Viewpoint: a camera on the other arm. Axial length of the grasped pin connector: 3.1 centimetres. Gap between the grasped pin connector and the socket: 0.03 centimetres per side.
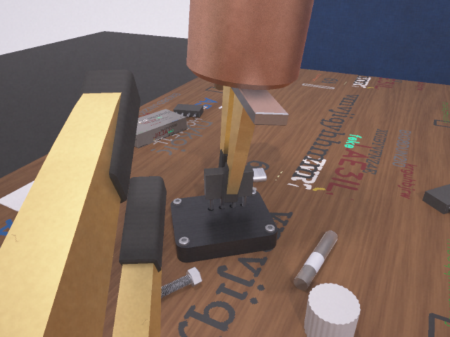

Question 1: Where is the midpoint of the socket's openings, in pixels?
[227, 206]
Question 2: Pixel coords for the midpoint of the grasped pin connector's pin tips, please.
[227, 206]
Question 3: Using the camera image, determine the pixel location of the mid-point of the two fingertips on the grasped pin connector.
[226, 190]
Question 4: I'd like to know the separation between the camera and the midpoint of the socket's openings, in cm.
26.5 cm
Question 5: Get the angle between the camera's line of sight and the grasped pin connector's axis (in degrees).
54
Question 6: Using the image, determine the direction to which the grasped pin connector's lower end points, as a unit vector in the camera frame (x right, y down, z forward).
[-0.02, 0.87, 0.50]
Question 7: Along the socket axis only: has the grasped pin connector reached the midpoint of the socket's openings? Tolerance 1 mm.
Yes
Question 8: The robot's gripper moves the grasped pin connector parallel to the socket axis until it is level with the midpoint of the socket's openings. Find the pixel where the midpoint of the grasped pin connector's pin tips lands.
[227, 207]
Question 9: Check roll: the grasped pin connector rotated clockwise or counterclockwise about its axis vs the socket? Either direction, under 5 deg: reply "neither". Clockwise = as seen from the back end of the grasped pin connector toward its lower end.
neither
